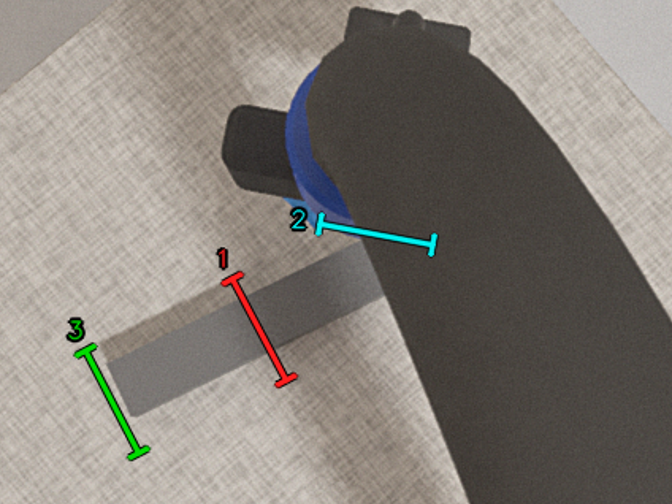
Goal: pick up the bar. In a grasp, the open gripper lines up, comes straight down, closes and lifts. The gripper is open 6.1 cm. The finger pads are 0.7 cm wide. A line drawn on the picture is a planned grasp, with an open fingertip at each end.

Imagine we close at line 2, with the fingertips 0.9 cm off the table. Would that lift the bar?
No
